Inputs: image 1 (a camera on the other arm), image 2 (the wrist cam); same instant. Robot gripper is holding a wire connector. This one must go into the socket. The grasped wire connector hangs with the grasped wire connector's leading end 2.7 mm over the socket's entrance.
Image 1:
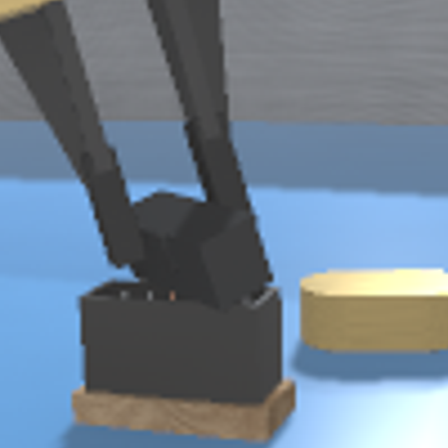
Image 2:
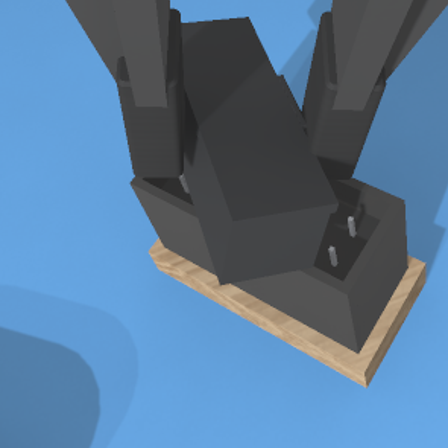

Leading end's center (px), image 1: (200, 279)
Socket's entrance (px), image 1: (179, 291)
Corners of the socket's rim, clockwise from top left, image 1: (87, 295), (114, 280), (272, 288), (252, 304)
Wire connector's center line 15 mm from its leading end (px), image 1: (180, 221)
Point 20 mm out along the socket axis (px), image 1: (176, 205)
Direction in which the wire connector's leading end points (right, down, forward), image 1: [0.33, 0.85, 0.40]
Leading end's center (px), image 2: (229, 177)
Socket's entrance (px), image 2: (260, 191)
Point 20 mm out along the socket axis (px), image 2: (237, 116)
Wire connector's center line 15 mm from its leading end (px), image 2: (240, 112)
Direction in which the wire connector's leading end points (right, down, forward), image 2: [-0.12, 0.70, 0.70]
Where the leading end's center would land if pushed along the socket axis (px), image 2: (232, 186)
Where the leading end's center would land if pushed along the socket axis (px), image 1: (201, 291)
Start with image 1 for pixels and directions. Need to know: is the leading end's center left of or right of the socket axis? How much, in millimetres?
Right, 4.9 mm
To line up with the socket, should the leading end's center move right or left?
Left
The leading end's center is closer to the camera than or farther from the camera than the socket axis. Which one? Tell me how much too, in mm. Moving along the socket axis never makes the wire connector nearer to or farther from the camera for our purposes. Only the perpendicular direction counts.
Closer, 0.3 mm
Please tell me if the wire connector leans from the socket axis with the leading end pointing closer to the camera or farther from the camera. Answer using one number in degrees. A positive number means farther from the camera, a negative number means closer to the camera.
10.8
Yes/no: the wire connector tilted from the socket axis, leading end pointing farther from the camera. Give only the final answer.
Yes
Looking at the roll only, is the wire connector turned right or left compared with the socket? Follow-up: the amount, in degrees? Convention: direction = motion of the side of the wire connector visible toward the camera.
Left, 38.5°
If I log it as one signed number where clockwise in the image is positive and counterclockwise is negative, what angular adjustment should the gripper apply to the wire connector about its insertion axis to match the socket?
-38.5°
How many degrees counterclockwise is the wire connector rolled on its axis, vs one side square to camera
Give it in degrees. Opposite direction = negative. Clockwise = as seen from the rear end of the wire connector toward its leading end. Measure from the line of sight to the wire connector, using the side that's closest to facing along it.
25.6
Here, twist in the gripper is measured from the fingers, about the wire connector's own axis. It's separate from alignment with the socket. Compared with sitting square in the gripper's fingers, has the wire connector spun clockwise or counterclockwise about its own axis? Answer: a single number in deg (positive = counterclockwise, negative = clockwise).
16.4
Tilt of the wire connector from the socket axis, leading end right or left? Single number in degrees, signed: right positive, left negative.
15.9
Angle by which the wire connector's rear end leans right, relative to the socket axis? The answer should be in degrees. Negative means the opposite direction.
-15.9
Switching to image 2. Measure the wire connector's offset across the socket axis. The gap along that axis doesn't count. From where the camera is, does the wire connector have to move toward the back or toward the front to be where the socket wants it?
front
